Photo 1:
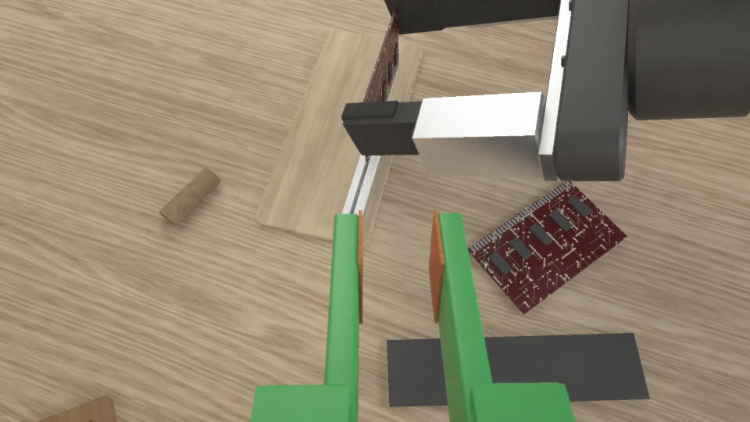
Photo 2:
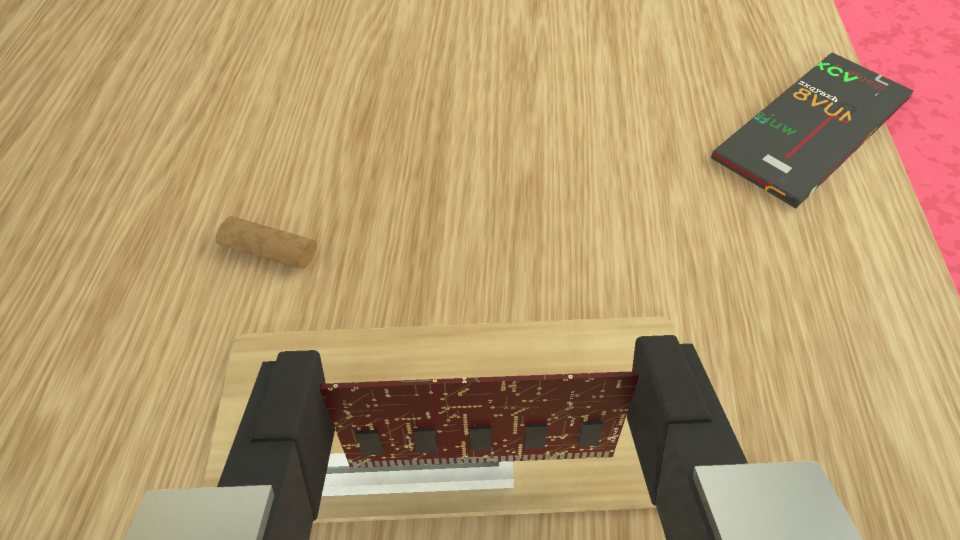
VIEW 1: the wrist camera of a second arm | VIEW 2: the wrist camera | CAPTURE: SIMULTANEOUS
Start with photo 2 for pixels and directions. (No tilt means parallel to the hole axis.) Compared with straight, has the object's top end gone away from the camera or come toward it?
Away

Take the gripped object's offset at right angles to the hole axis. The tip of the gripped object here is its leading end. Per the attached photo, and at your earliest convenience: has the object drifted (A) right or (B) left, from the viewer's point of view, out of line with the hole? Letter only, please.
A
